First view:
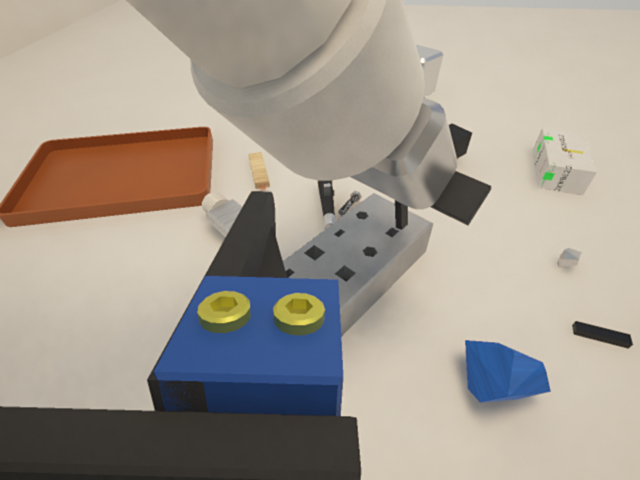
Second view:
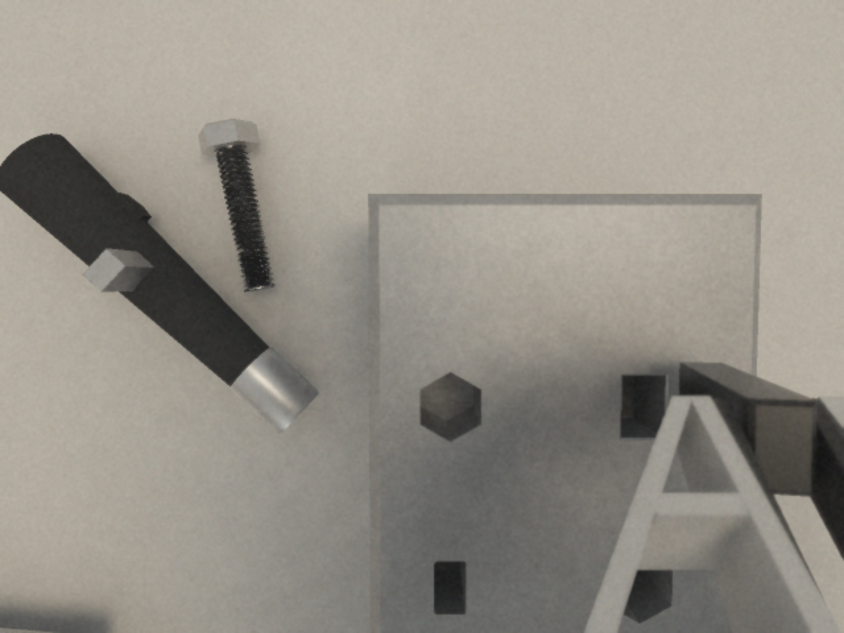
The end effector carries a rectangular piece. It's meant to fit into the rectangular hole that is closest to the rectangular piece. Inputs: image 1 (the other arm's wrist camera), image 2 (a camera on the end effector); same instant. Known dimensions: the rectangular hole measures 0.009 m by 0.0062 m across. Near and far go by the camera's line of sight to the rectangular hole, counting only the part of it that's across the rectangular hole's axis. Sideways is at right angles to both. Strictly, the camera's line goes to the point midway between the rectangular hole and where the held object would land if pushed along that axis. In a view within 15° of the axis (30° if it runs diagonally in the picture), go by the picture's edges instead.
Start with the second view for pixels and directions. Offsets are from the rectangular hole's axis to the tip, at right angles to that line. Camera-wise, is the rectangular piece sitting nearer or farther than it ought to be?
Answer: farther
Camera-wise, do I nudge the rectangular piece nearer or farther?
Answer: nearer
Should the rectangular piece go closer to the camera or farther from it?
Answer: Closer
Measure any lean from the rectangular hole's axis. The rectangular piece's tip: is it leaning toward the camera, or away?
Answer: away
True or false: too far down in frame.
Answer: False
